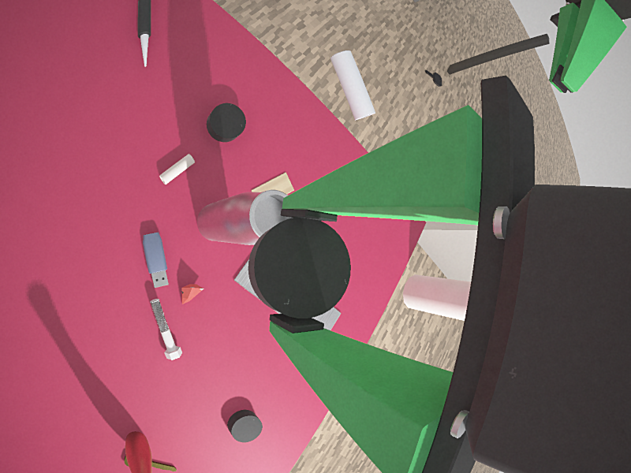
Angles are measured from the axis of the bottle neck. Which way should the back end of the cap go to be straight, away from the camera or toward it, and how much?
Away from the camera, 12 degrees.

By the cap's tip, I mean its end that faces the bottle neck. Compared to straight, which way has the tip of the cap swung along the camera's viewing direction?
Away from the camera

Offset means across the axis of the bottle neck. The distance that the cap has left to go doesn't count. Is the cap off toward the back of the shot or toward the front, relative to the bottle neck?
Toward the front

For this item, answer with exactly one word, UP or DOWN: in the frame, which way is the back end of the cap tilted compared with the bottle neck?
UP

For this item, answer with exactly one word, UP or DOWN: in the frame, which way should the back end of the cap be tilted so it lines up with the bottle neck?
DOWN

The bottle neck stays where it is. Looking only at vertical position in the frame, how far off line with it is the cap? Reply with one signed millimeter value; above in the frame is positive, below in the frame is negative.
-21.2 mm

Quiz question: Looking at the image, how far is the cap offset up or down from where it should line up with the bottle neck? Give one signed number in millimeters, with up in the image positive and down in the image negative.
-21.2 mm
